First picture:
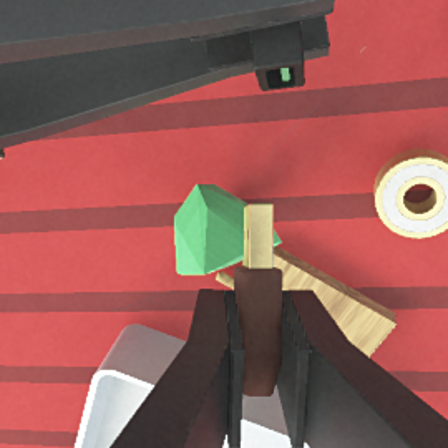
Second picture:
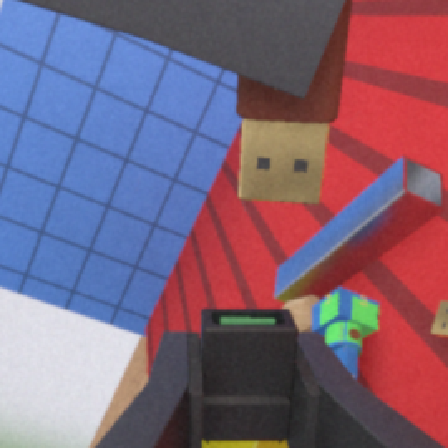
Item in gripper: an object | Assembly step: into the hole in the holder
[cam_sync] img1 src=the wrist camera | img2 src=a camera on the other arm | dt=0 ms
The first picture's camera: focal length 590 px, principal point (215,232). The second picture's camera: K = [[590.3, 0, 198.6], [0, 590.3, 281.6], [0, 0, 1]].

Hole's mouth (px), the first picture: (280,78)
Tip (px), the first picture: (258,205)
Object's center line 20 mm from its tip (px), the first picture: (257,309)
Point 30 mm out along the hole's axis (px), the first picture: (295,238)
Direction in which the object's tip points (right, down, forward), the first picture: [0.01, -1.00, 0.01]
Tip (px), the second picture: (279,197)
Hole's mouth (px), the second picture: (248,317)
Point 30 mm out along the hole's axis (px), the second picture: (257,143)
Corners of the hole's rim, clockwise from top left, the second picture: (211,311), (282,311), (287,324), (212,324)
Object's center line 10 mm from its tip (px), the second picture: (285,130)
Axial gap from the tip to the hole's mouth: 23 mm
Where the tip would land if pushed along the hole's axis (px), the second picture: (270,334)
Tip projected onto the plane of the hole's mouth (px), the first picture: (247,87)
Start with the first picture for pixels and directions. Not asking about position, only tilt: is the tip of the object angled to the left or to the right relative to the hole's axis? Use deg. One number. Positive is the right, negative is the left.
6
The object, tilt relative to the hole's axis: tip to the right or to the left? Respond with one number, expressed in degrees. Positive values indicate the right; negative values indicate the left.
6
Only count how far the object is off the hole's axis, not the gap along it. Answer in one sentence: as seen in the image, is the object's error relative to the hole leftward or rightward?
Its error is leftward.
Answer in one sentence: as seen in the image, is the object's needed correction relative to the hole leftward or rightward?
Its needed correction is rightward.
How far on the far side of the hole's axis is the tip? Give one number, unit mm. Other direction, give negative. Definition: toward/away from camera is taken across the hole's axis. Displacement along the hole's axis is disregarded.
3
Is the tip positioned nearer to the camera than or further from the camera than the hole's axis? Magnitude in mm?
3 mm further
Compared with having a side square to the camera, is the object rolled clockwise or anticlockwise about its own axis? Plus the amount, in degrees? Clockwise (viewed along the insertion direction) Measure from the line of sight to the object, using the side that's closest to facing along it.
6° clockwise
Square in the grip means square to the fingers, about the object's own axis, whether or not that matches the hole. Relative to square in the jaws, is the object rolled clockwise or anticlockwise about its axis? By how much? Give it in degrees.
0°
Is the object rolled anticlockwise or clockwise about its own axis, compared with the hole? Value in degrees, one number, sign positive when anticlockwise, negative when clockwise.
-11
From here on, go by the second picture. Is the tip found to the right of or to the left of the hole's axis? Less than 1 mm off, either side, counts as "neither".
Right
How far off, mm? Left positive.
-4 mm
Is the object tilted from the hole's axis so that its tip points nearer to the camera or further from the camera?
Further
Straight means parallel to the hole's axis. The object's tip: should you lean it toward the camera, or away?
toward
